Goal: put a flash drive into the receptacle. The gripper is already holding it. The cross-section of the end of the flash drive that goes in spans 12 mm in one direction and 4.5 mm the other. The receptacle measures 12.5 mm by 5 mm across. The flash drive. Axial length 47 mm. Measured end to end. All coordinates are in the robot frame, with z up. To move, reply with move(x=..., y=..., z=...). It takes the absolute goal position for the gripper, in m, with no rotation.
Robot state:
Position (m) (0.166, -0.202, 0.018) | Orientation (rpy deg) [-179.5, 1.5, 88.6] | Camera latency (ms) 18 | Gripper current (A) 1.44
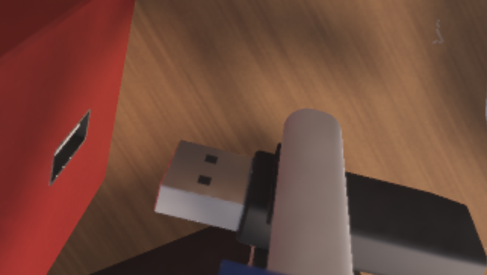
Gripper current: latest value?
1.44 A
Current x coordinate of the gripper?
0.166 m
